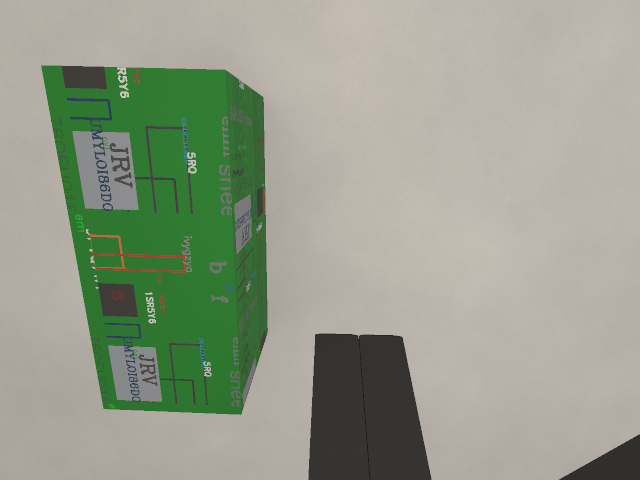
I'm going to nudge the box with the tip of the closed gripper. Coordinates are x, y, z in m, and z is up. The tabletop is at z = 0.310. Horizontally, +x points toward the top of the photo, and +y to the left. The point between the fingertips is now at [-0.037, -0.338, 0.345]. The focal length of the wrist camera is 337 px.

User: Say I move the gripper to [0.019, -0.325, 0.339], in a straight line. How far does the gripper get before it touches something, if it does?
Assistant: All the way

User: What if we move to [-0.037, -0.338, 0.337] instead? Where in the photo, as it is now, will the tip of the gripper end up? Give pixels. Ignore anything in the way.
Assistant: [354, 339]

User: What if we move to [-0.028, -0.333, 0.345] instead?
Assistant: [341, 328]
